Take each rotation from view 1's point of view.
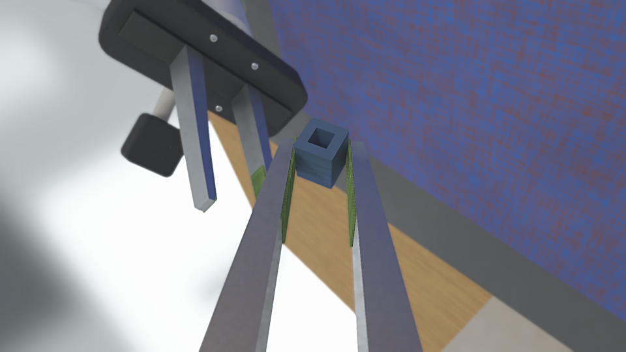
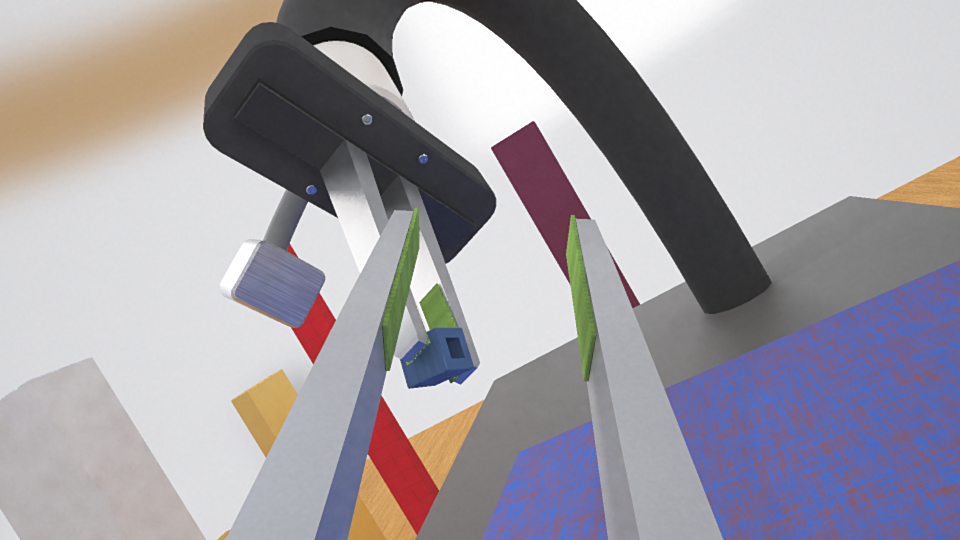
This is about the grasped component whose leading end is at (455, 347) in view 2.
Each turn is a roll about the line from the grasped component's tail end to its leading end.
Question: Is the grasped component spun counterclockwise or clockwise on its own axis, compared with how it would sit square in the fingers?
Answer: Clockwise
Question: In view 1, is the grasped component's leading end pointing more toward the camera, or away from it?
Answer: Away
